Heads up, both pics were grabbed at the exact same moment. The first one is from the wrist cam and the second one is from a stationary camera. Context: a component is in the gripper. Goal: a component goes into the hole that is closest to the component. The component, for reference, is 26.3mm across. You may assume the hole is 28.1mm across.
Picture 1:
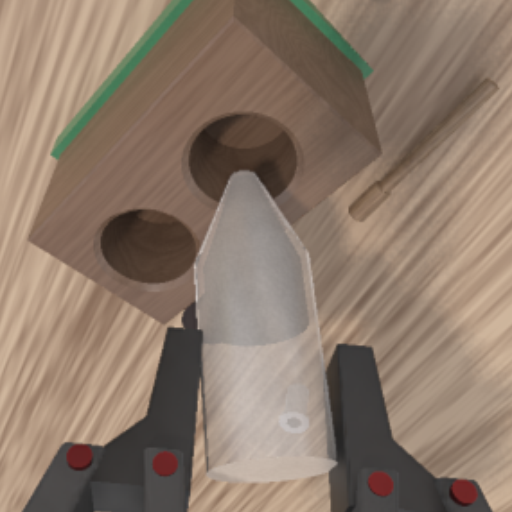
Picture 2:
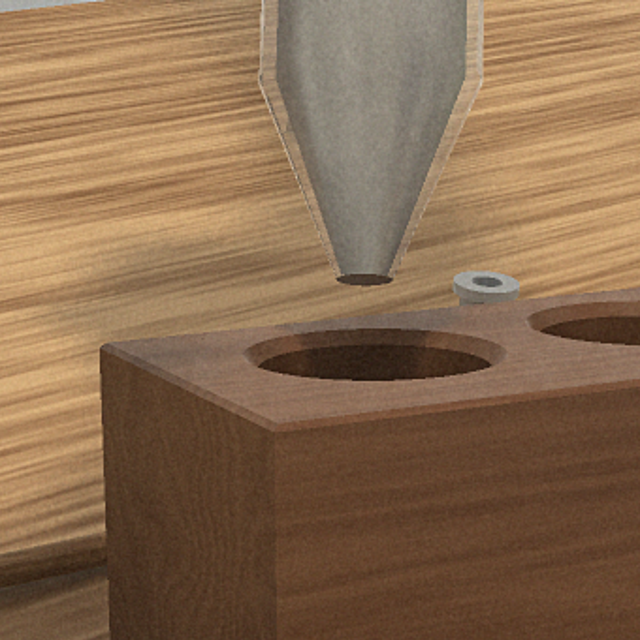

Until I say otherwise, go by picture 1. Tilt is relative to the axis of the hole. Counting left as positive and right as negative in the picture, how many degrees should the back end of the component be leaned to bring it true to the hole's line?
5.8°

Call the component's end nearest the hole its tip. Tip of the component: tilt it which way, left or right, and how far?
5.8° to the right

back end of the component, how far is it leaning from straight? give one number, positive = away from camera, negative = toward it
+20.8°

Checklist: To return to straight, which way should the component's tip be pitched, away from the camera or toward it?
The tip should be pitched 20.8° away from the camera.

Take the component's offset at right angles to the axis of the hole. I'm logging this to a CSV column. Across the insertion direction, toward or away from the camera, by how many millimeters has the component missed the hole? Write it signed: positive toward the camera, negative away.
2.7
